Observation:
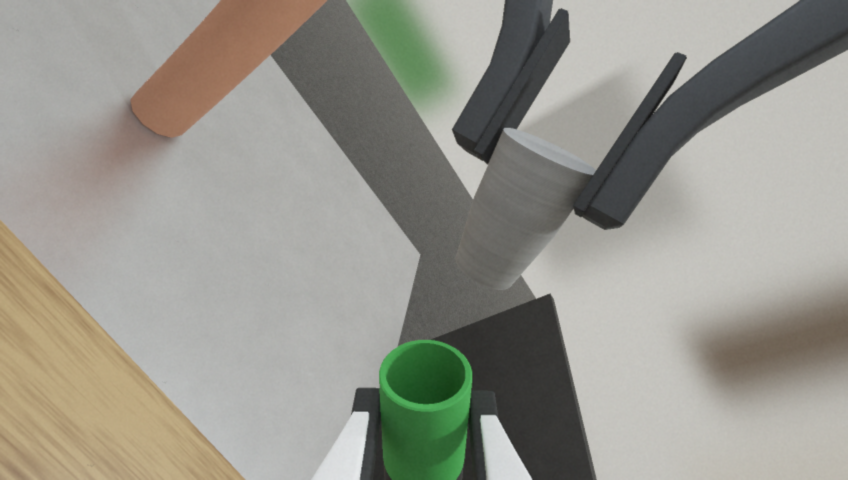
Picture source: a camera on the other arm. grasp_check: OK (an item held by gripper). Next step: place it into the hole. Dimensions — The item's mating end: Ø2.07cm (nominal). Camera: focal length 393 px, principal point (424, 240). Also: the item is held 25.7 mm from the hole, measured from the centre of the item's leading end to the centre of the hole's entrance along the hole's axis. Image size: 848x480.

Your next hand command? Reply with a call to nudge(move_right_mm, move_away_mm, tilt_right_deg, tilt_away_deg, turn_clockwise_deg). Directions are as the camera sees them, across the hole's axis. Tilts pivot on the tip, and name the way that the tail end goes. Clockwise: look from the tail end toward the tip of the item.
nudge(-13.3, -10.9, -20, -1, 0)
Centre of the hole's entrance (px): (425, 370)
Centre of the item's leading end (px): (483, 269)
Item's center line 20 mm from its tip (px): (521, 201)
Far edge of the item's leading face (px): (482, 254)
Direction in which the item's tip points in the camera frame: [-0.36, 0.81, 0.45]
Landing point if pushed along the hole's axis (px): (476, 346)
